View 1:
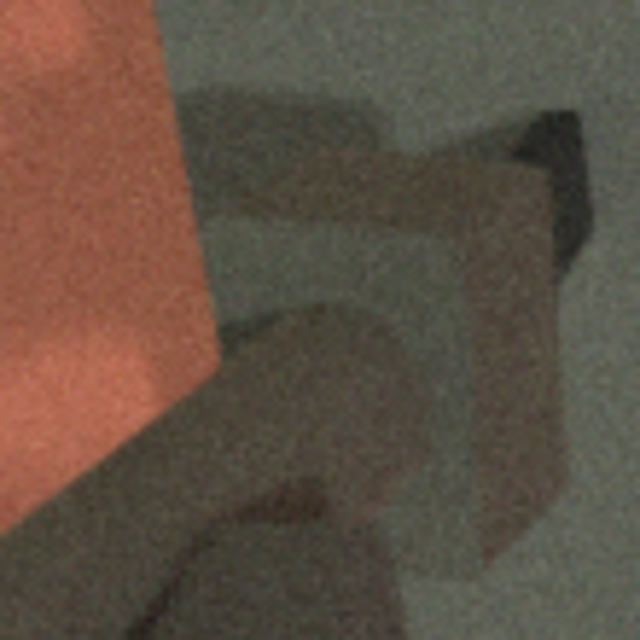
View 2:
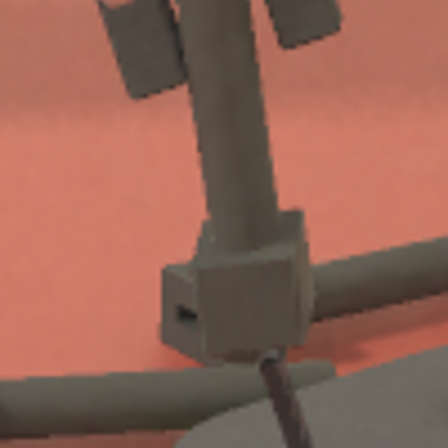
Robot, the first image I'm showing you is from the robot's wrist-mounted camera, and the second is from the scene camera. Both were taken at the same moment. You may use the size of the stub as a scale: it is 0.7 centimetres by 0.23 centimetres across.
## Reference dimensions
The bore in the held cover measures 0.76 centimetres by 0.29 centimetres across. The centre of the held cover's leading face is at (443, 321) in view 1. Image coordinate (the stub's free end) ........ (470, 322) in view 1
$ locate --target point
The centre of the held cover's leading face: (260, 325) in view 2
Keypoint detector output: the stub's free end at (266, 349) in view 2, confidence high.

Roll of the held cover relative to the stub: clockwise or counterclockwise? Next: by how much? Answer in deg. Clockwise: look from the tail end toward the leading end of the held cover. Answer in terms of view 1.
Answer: Clockwise, 4.7 deg
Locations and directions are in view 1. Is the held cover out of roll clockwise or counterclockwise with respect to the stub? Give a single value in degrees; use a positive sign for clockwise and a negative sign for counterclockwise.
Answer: 4.7
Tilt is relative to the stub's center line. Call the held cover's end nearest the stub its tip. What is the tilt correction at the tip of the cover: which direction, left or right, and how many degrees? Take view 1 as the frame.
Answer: Left, 10.2°
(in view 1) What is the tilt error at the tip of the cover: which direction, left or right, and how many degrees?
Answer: Right, 10.2°
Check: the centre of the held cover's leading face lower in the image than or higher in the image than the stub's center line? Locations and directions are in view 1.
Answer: Higher
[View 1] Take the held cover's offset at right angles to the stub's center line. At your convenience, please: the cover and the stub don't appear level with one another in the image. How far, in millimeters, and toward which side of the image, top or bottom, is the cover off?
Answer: Toward the top, 1.2 mm
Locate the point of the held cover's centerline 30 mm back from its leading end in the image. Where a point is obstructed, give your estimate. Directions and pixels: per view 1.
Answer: (129, 585)
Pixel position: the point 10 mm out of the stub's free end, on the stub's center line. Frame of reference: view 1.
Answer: (421, 397)
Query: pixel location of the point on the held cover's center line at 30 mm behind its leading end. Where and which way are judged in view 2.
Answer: (222, 71)
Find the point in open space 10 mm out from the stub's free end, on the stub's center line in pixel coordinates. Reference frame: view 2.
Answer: (239, 270)
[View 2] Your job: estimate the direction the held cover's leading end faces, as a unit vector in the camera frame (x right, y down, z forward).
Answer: [0.19, 0.87, 0.45]
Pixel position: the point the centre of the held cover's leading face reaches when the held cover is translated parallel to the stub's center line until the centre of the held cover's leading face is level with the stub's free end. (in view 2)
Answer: (269, 352)
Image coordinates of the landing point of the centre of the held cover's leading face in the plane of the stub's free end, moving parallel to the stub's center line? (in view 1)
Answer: (459, 297)
